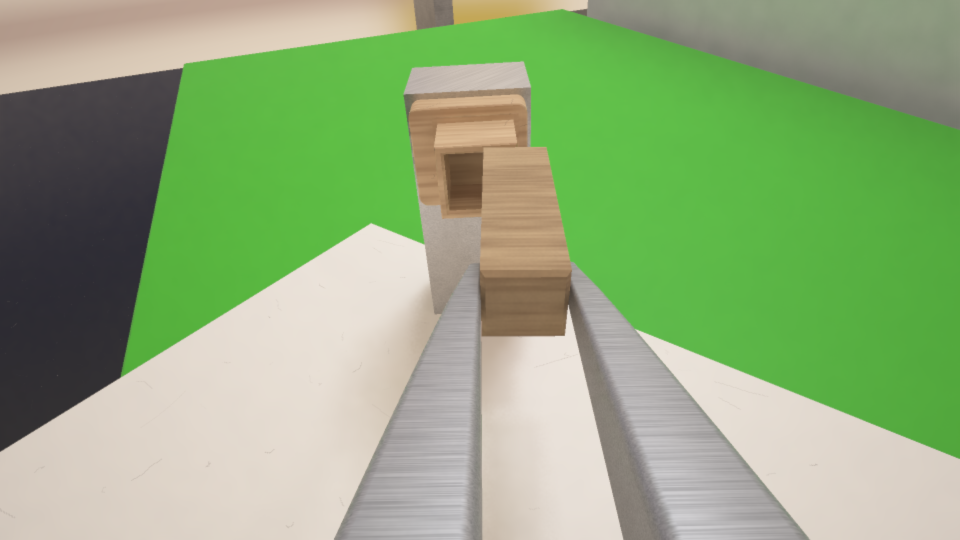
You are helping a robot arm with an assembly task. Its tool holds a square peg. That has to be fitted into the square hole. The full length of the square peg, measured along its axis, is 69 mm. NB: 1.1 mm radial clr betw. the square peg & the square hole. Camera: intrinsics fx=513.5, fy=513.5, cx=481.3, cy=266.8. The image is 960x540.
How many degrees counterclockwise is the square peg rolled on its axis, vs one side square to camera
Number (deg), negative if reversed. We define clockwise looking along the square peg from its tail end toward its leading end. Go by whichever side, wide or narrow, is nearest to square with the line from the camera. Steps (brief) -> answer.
Across its leading end, its midline runs from (487, 174) to (540, 173)
Square to the camera, that would run from (487, 176) to (540, 171)
So it's rolled about 5° clockwise
Answer: -5

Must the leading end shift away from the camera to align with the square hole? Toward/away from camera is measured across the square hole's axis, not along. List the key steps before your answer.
Leading end at (514, 174), square hole at (477, 183)
Gap along the axis ≈ 8.5 mm
Pushed straight in, it lands at (512, 163)
Its miss has a component of 16.8 px toward the camera
Scale that way ≈ 2.55 px/mm
Offset = 16.8 / 2.55 = 6.6 mm
Answer: yes

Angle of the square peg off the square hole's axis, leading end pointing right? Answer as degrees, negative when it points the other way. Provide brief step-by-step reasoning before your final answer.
Leading end at (514, 174)
50 mm back along its center line: (521, 260)
If it were straight, that would be at (526, 259)
The difference has a component of 5.5 px left
At about 3.83 px/mm, that's 5.5 / 3.83 = 1.4 mm
Its tail end leans asin(1.4 / 50) = 2° that way, so its leading end points right
Answer: 2

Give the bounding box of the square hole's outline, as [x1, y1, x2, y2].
[443, 152, 509, 211]

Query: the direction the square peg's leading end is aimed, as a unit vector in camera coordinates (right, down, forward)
[0.02, -0.60, 0.80]

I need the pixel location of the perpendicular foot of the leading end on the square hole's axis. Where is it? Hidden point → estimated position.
(477, 194)

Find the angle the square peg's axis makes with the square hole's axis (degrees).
2°
